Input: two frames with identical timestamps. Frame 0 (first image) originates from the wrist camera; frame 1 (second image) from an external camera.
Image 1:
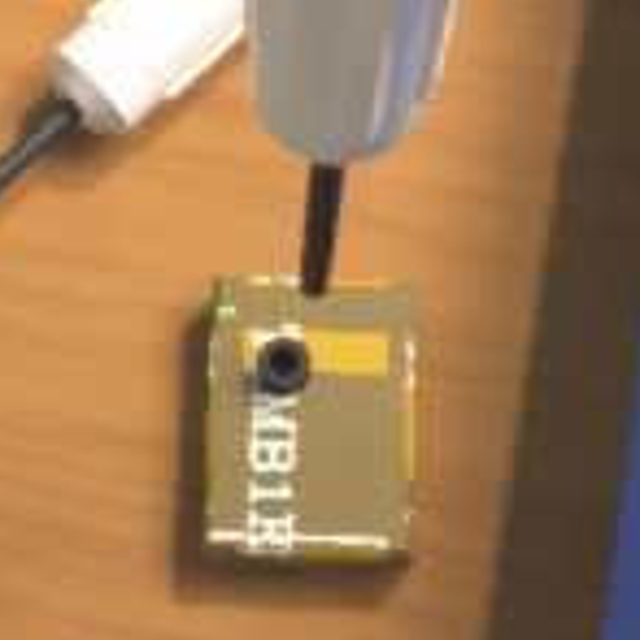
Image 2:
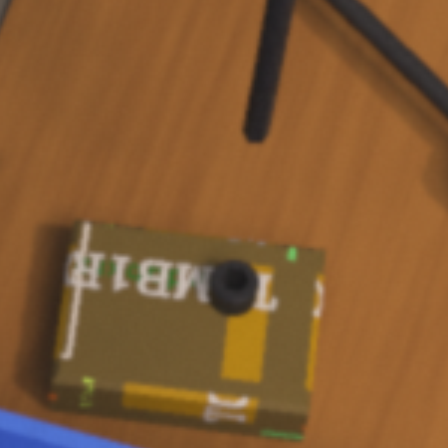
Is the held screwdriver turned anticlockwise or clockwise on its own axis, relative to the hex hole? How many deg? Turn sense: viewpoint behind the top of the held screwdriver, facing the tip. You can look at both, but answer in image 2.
Unclear from this view: somewhere between 4° clockwise and 29° anticlockwise. I'd look again from closer, or from another side.
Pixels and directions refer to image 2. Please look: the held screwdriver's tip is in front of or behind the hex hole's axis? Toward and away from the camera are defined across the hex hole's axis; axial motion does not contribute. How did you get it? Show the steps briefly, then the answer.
Image 2: tip at (255, 134), hex hole at (235, 279)
Image 1: tip at (313, 286), hex hole at (284, 361)
Let g be the gap along the axis, d the offset away from image 2's camera, and s the offset to the right in image 2
s ≈ -1.0 mm
In image 2 it looks 18.3 mm out along the axis: 0.52 g + 0.86 d = 18.3
In image 1 it looks 2.6 mm across the axis (right is positive): -1.0 d + 0.01 s = 2.6
Solving: g = 39.5 mm, d = -2.6 mm
Final answer: In front
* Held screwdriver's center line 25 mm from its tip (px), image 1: (321, 218)
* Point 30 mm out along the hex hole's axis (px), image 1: (289, 298)
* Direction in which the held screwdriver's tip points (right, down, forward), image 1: [0.00, 0.38, 0.92]
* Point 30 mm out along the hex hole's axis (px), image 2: (258, 161)
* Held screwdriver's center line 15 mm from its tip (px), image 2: (268, 65)
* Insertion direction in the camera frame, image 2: [0.00, 0.37, 0.93]
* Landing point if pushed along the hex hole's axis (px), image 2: (224, 293)
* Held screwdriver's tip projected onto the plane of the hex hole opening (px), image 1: (303, 371)
